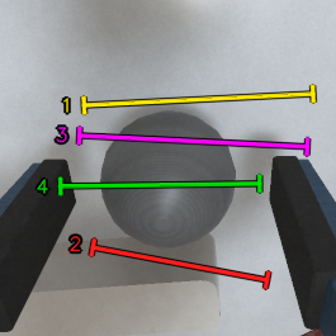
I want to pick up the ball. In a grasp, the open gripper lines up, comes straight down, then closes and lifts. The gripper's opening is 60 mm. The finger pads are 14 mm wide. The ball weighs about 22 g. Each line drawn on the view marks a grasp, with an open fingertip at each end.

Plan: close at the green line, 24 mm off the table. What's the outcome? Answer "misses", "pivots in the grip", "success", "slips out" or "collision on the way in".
success
